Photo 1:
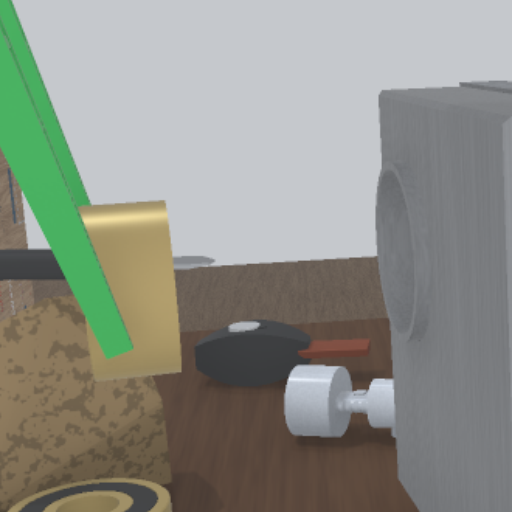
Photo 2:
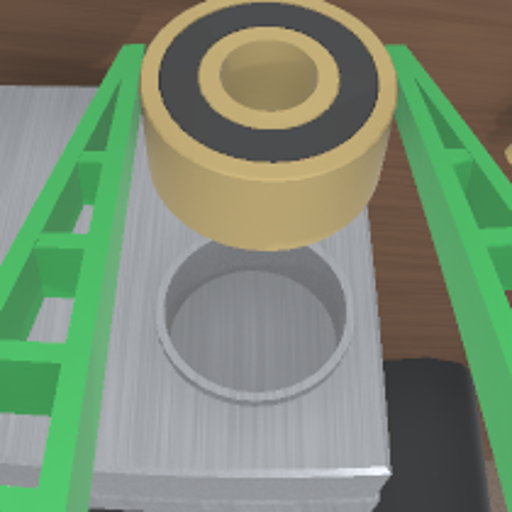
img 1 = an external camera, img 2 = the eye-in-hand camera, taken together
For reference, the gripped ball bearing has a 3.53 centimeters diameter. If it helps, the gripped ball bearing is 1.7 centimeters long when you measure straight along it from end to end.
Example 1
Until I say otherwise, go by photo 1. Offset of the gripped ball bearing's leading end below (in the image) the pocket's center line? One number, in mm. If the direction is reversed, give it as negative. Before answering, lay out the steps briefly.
Leading end at [172, 286], pocket at [394, 252]
Gap along the axis ≈ 46.5 mm
Pushed straight in, it lands at [395, 266]
Its miss has a component of 13.7 px toward the bottom of the picture
Scale that way ≈ 4.64 px/mm
Offset = 13.7 / 4.64 = 3.0 mm
Final answer: 3.0
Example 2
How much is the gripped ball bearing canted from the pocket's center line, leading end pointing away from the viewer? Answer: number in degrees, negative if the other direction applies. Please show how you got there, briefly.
If it were straight, the gripped ball bearing would be seen about 88° from end-on
It's seen about 88° from end-on
Its rear end leans 88 - 88 = 0°
Final answer: 0
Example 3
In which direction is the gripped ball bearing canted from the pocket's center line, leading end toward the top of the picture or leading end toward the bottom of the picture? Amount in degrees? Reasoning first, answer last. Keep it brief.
Leading end at [172, 286]
10 mm back along its center line: [121, 290]
If it were straight, that would be at [121, 290]
The difference has a component of 0.0 px toward the bottom of the picture
At about 4.95 px/mm, that's 0.0 / 4.95 = 0.0 mm
Its rear end leans asin(0.0 / 10) = 0° that way
Final answer: 0°
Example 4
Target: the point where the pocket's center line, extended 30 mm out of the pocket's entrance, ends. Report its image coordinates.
[253, 264]
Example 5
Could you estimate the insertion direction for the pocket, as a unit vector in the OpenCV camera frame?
[0.95, -0.09, 0.30]
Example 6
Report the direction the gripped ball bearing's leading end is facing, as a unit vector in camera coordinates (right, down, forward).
[0.95, -0.09, 0.30]
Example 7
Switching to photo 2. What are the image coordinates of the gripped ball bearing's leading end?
[264, 150]
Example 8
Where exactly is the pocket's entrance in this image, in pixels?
[255, 308]
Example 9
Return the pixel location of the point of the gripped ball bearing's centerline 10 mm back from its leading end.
[267, 106]
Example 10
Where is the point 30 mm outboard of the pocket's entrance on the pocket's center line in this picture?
[261, 226]
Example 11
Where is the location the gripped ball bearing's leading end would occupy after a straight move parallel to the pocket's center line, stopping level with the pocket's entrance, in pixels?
[255, 294]
